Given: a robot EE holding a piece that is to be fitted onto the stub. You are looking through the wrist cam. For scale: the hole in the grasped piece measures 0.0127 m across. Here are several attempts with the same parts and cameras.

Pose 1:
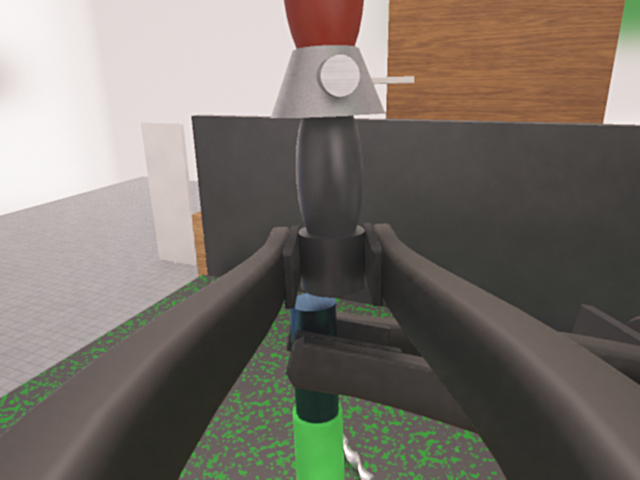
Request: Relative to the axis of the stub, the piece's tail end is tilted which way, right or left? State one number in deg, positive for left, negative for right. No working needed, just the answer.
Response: 0
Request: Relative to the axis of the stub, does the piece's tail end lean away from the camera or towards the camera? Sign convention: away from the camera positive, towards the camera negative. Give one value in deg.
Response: 0
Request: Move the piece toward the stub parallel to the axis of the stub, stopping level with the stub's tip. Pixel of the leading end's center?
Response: (333, 300)

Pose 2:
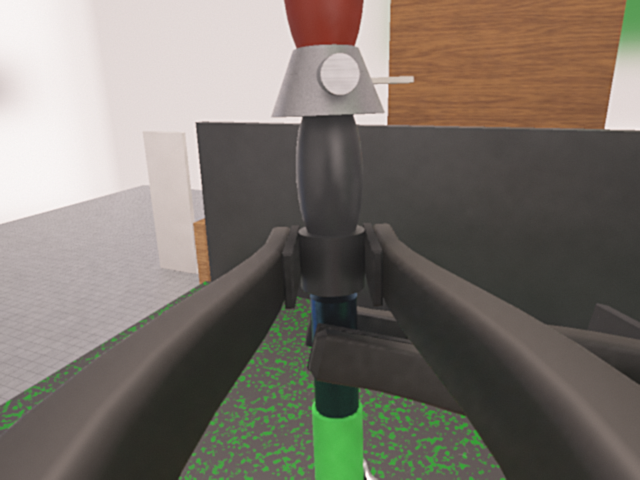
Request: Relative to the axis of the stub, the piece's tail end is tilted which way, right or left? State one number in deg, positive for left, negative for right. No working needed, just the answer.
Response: 0
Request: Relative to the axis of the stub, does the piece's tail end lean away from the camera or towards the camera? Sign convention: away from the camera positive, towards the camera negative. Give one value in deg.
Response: 0
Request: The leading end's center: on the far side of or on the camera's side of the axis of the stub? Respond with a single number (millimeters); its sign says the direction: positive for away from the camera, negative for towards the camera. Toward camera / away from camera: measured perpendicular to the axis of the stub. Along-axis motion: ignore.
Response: 0.0
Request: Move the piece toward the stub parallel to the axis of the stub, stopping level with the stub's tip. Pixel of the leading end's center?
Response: (333, 295)

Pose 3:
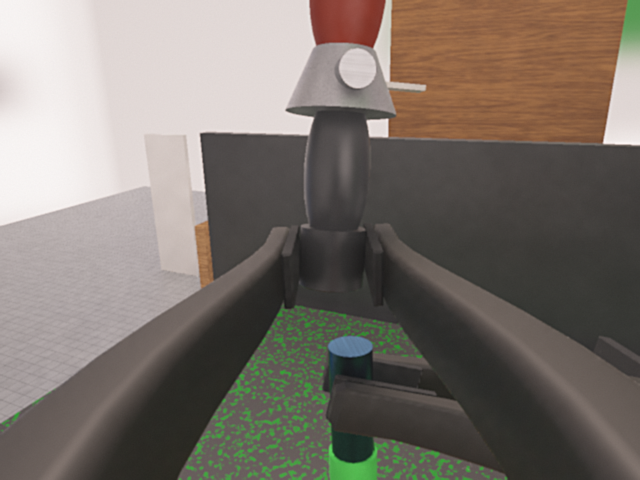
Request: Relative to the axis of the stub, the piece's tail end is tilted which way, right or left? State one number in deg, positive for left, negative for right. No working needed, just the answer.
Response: -5
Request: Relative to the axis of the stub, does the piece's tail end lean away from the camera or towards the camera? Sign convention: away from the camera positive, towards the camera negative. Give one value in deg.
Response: 6
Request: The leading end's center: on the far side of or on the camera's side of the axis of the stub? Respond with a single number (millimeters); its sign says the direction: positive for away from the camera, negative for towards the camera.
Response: -3.6
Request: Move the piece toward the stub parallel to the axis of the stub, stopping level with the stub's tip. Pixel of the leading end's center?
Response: (332, 352)
